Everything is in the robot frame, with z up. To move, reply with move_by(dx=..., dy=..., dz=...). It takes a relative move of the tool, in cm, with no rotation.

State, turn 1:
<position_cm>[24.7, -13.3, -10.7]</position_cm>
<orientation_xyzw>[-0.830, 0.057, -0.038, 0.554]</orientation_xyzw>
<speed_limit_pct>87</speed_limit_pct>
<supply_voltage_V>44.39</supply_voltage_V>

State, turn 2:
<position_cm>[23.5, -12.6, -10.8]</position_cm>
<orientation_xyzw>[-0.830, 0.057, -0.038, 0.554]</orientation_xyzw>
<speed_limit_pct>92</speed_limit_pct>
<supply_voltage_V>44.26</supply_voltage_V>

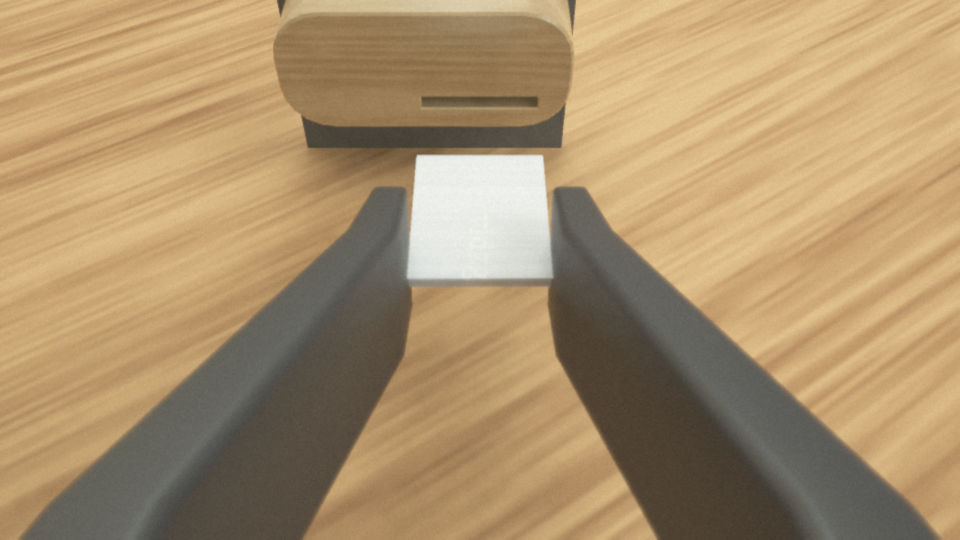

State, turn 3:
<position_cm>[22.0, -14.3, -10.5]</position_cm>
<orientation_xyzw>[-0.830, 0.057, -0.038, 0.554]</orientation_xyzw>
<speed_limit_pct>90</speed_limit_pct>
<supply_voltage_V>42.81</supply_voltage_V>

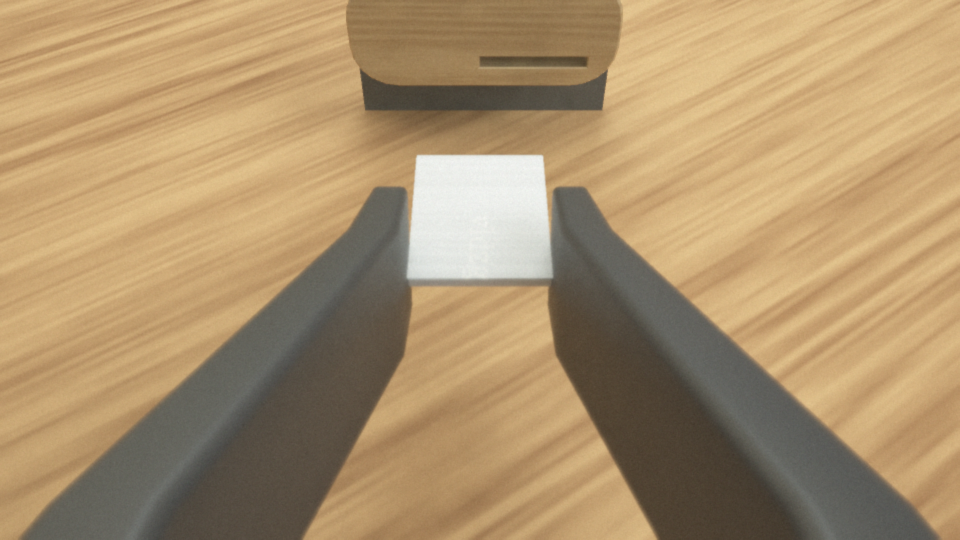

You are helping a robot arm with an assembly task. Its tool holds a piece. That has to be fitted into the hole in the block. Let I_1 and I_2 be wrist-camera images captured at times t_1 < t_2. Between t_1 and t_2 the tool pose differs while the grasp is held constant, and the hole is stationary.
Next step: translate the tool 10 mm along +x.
move_by(dx=1.0, dy=0.0, dz=0.0)
